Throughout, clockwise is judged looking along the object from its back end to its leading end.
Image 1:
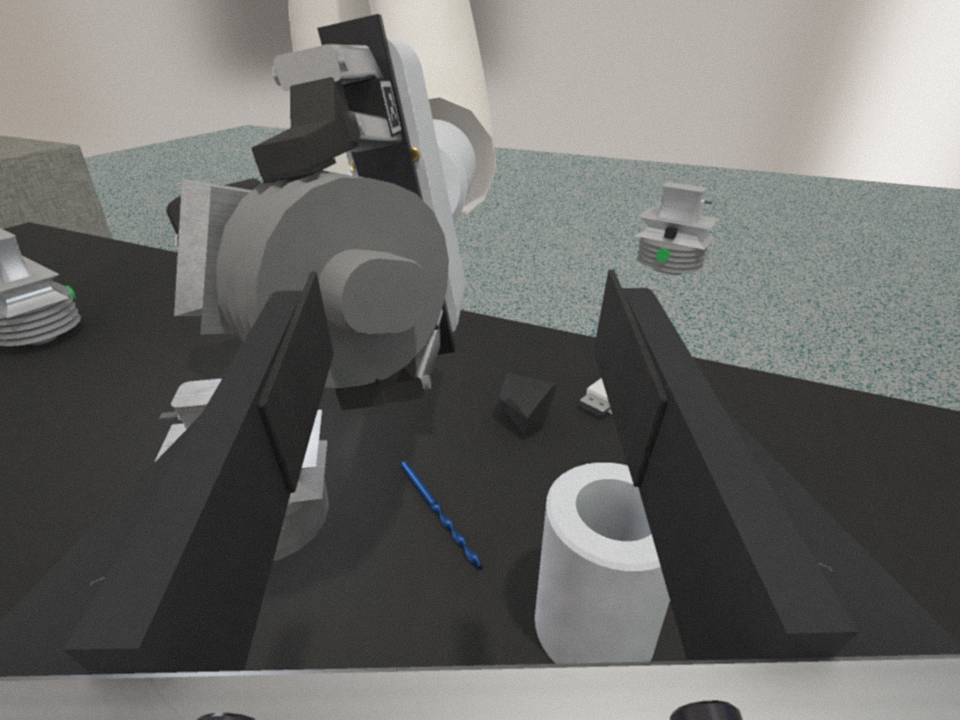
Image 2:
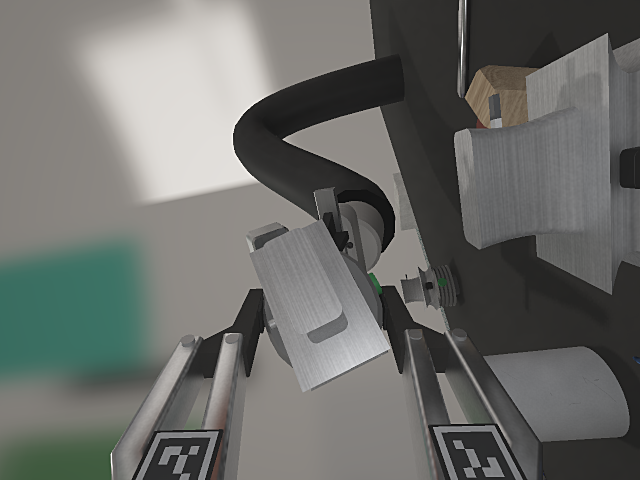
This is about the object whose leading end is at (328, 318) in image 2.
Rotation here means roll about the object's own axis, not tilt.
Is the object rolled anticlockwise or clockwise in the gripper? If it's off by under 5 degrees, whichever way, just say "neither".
anticlockwise
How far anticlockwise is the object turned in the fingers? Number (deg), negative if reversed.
23
